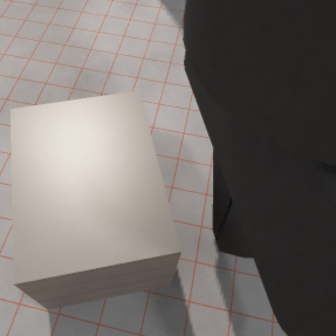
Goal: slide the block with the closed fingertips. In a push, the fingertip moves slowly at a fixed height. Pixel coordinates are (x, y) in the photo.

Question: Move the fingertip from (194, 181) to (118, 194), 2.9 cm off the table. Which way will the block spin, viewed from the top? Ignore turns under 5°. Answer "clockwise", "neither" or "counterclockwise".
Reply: neither
